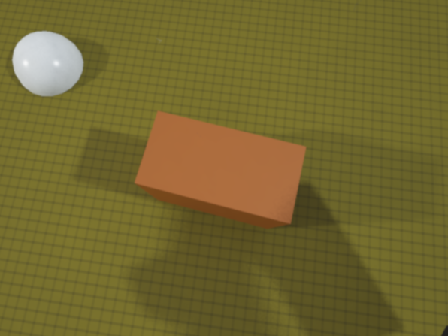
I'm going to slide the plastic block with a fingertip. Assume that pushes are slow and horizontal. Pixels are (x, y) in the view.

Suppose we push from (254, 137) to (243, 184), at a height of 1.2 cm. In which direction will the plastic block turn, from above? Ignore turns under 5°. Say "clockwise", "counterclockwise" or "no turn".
clockwise
